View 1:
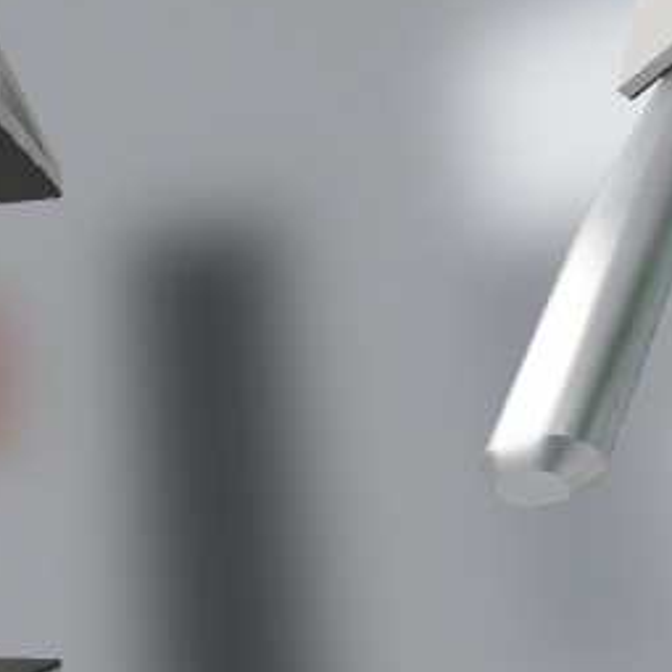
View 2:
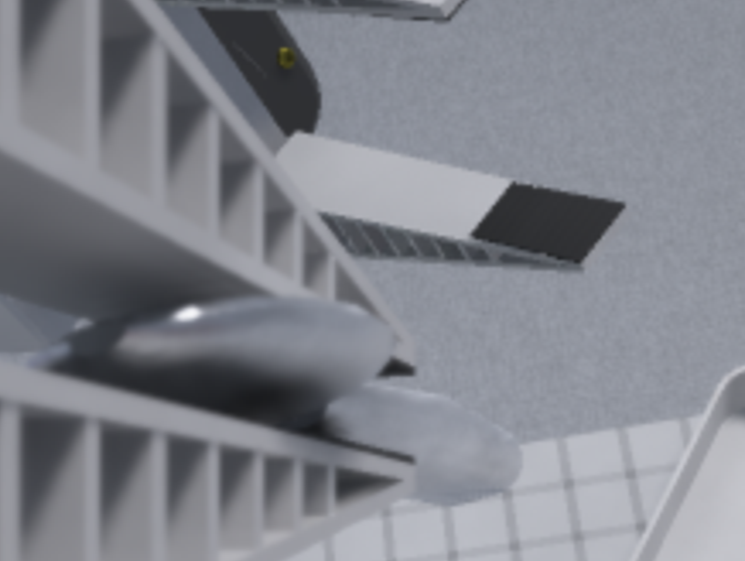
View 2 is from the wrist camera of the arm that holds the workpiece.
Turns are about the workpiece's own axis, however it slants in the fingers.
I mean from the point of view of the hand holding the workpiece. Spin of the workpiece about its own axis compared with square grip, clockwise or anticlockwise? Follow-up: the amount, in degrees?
15° anticlockwise

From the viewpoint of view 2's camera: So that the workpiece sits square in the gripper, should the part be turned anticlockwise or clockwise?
Clockwise
